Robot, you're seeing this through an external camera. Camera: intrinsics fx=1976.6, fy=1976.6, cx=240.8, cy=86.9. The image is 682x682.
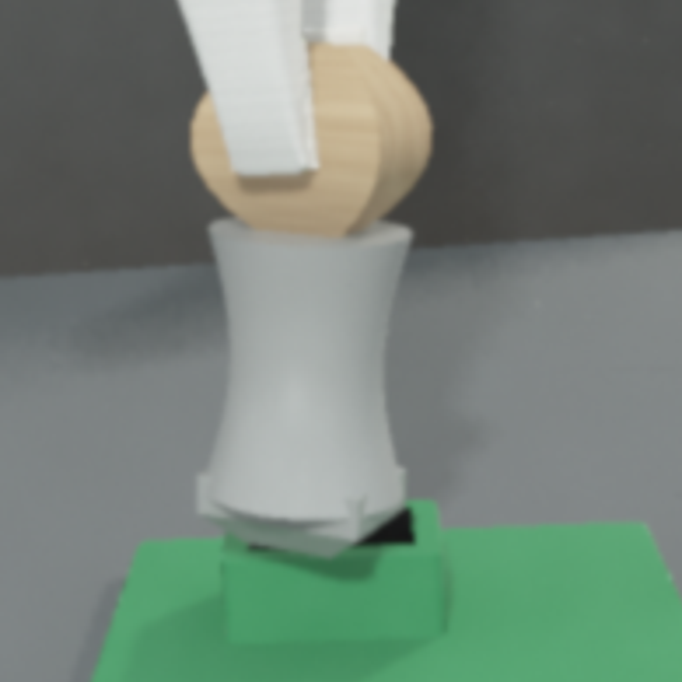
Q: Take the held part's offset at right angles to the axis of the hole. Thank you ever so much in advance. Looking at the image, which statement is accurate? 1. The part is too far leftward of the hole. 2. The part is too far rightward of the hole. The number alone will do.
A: 1

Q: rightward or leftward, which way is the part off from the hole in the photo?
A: leftward

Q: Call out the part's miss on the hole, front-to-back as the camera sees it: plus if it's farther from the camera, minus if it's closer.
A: -19.0 mm

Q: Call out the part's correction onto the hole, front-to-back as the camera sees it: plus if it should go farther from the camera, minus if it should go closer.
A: +19.0 mm

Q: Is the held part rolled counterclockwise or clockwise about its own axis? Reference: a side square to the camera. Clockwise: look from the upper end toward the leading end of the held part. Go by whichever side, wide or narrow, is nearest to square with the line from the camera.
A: Clockwise

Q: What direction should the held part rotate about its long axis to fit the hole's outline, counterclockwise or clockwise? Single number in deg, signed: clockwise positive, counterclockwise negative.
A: -23

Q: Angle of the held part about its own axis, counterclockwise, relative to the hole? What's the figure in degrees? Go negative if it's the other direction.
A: -23

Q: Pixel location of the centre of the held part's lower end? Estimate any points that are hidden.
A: (301, 540)

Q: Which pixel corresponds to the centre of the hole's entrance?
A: (332, 528)

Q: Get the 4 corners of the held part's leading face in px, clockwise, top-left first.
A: (245, 542), (274, 523), (357, 538), (330, 557)

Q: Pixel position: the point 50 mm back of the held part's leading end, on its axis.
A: (309, 248)

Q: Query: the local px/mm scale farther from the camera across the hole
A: 1.7

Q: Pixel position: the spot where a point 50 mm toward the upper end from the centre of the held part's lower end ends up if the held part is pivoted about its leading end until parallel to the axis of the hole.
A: (285, 248)

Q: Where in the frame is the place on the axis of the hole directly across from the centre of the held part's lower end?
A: (330, 505)

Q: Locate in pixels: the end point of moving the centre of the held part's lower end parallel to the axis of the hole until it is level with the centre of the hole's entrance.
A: (302, 564)
